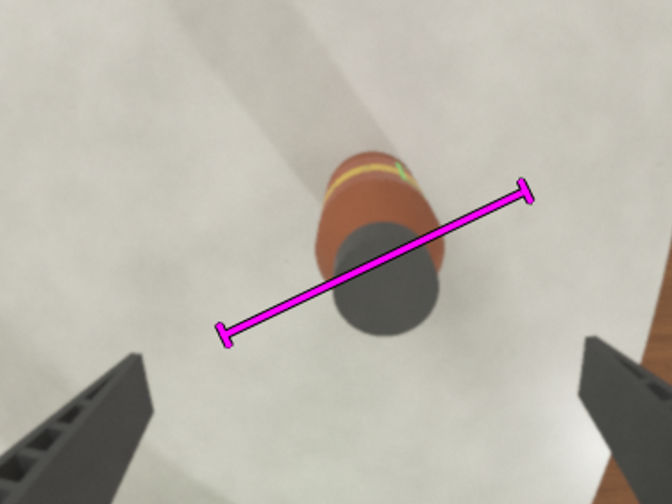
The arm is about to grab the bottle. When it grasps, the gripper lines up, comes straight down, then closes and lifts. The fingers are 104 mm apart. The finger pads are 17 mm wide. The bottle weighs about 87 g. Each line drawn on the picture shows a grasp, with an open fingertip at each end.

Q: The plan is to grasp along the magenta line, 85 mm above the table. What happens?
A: It's held firmly, and lifts cleanly.
